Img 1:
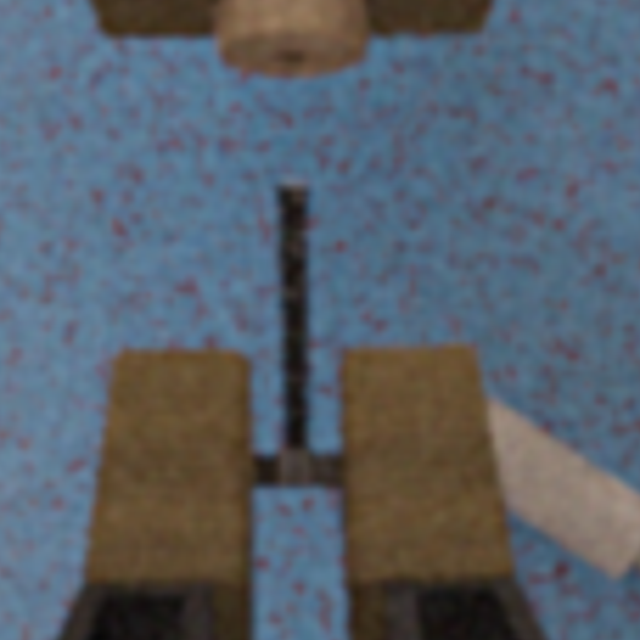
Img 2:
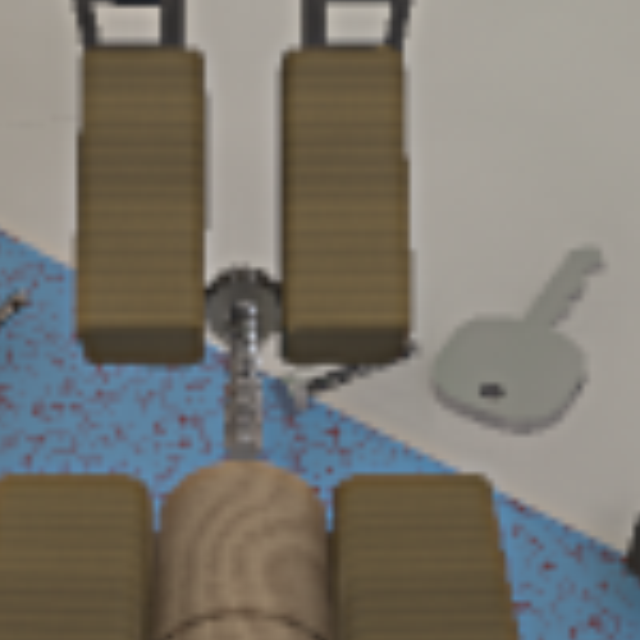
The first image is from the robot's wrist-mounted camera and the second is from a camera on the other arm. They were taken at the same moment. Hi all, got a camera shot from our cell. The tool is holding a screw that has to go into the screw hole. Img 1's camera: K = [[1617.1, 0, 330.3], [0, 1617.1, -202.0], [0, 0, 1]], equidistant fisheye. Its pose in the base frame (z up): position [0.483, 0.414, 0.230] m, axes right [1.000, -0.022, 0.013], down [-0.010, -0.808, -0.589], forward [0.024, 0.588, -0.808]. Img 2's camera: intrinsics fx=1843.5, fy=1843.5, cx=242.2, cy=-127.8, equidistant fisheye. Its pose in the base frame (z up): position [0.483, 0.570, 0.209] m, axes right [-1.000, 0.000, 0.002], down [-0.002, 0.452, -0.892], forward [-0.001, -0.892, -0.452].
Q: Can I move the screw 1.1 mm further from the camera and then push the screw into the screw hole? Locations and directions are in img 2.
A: Not yet. That move goes the wrong way. Tilt the screw's rear end 3° nearer to the camera, pivoting on its tip. Shift the screw 1.1 mm nearer to the camera. Then slide it straight in.
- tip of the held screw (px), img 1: (292, 184)
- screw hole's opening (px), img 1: (292, 57)
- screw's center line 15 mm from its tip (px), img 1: (295, 363)
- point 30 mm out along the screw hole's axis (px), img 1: (297, 412)
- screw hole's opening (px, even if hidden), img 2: (242, 524)
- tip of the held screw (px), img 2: (243, 451)
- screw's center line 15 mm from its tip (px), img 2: (243, 356)
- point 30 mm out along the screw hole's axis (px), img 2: (242, 312)
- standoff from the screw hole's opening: 10.8 mm
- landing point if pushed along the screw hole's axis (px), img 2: (243, 535)
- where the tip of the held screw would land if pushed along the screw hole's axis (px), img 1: (290, 61)

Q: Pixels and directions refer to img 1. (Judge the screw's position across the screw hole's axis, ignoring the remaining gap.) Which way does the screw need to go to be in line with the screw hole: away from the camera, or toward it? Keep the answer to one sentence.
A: It needs to go toward the camera.
